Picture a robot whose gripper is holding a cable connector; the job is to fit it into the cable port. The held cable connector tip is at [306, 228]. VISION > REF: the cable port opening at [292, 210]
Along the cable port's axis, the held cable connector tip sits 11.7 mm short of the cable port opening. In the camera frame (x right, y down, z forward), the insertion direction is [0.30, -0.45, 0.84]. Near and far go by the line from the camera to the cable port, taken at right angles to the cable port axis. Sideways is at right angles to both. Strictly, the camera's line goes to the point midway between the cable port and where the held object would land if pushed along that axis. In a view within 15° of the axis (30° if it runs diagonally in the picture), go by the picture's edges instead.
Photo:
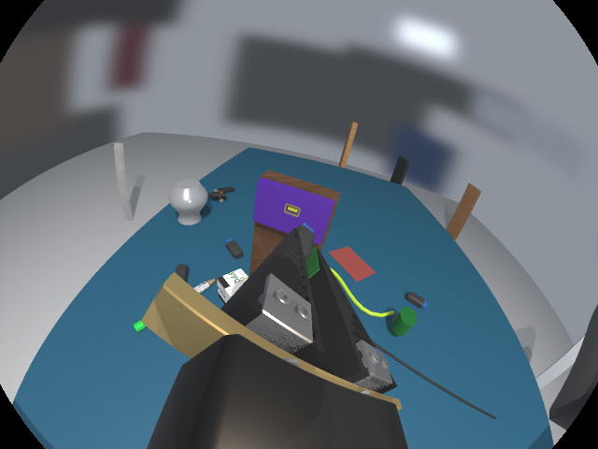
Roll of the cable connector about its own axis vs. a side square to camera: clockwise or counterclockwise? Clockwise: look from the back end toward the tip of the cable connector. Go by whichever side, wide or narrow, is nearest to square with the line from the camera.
Clockwise

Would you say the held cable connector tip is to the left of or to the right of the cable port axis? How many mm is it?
Right, 19.9 mm

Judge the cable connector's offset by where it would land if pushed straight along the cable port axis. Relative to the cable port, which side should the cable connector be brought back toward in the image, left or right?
Left

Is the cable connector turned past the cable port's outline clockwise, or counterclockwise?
clockwise

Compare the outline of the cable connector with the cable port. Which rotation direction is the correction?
Counterclockwise
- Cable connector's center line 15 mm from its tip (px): [303, 238]
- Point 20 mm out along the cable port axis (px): [284, 219]
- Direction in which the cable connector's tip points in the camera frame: [0.19, -0.49, 0.85]
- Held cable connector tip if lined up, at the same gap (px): [287, 215]
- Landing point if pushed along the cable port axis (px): [309, 222]
